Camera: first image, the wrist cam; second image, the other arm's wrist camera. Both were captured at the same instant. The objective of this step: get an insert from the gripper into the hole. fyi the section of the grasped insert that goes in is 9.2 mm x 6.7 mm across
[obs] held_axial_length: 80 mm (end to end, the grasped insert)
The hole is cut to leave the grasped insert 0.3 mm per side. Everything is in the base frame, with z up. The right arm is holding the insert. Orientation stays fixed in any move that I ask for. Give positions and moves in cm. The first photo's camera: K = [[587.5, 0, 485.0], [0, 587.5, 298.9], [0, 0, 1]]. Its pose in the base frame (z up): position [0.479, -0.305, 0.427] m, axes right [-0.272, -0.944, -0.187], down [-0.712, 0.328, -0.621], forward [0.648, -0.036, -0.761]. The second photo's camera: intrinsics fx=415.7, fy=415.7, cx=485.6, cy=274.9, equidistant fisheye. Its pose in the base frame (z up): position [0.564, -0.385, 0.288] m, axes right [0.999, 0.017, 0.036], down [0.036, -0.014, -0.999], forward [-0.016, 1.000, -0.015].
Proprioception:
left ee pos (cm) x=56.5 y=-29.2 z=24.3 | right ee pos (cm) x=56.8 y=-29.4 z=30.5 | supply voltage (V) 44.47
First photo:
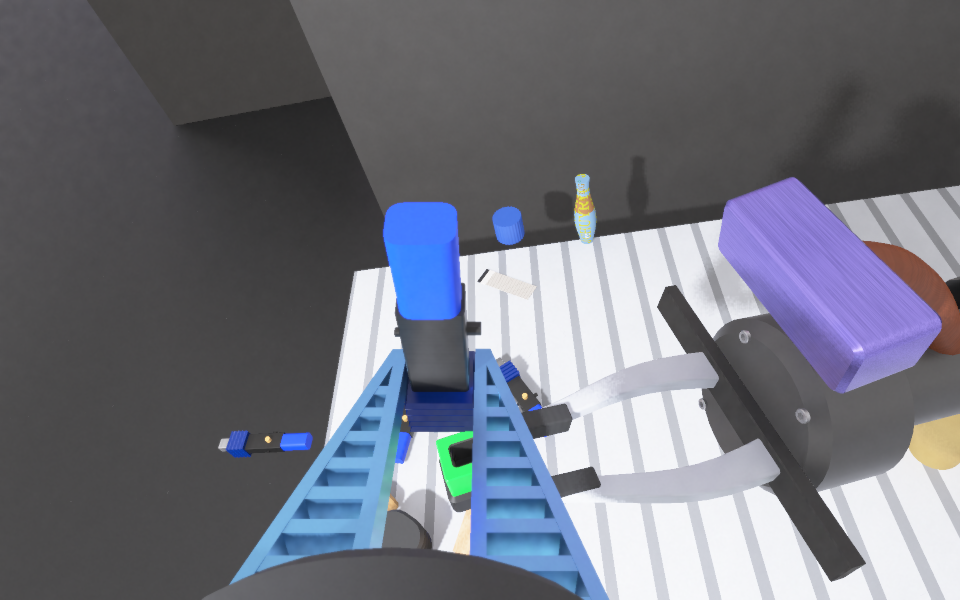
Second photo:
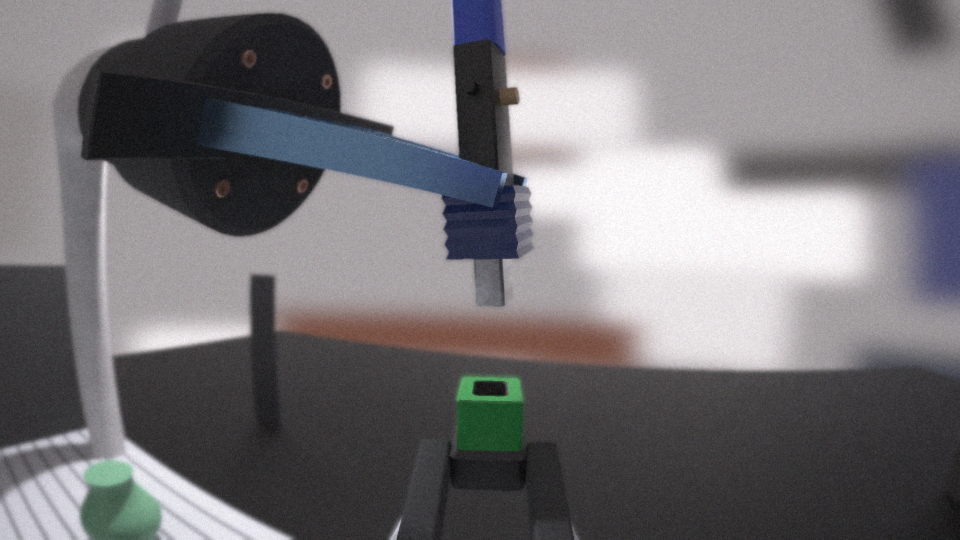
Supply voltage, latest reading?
44.47 V
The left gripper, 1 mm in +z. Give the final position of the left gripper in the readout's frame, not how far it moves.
x=56.5 y=-29.2 z=24.4
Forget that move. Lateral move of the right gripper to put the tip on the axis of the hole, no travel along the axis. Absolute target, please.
x=56.7 y=-29.7 z=30.5
